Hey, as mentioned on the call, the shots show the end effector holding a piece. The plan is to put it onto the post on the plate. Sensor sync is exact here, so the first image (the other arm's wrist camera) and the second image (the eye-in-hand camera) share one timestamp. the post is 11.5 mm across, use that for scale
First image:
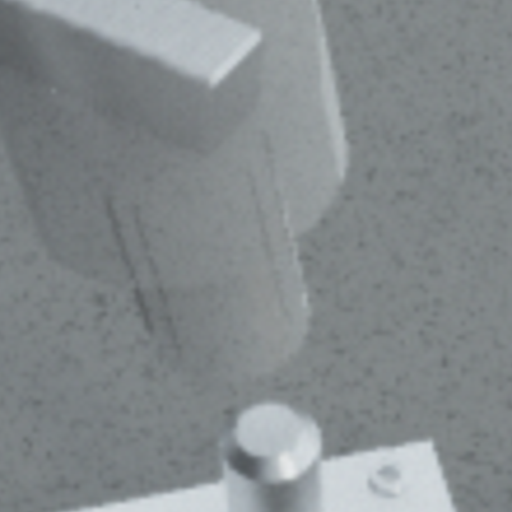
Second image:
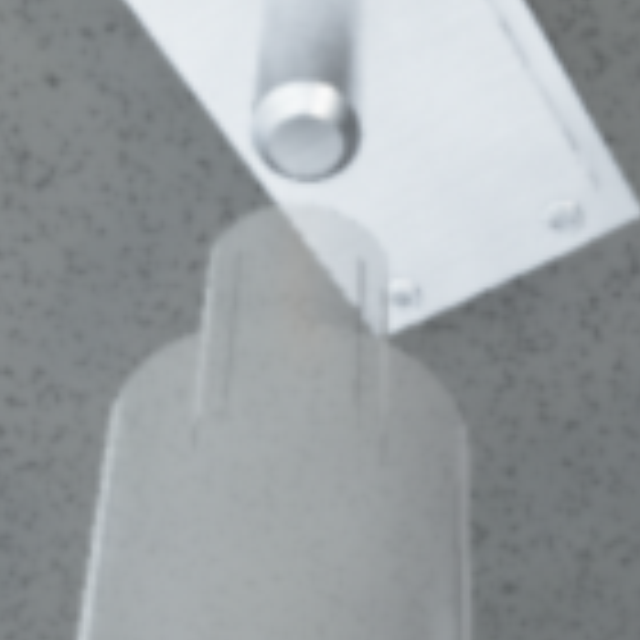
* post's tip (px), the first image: (268, 430)
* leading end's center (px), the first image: (230, 328)
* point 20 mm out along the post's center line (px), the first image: (256, 315)
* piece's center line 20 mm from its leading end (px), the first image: (190, 189)
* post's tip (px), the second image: (305, 145)
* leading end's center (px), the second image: (299, 270)
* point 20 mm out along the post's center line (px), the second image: (299, 263)
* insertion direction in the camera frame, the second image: [0.00, -0.73, 0.68]
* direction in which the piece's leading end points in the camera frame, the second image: [0.02, -0.81, 0.59]
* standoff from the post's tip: 16.6 mm
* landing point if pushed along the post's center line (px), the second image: (304, 173)
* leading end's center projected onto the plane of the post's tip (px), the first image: (241, 422)
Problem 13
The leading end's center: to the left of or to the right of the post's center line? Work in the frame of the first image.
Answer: left
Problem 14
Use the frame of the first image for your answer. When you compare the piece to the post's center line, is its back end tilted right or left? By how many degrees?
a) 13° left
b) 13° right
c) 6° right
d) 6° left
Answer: d
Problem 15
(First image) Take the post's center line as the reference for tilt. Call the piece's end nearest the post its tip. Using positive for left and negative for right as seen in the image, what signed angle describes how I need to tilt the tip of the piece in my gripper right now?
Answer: 6°
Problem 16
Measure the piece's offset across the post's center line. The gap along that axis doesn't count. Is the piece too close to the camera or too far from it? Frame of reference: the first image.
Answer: Too far
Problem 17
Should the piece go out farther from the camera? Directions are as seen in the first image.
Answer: No
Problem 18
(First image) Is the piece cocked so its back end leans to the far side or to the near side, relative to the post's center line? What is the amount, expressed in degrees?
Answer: 4° to the far side
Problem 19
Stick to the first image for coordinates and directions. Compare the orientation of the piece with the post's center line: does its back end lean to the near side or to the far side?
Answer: far side
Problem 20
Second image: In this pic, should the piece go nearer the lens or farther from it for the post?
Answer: Nearer
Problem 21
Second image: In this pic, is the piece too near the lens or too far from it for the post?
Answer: Too far
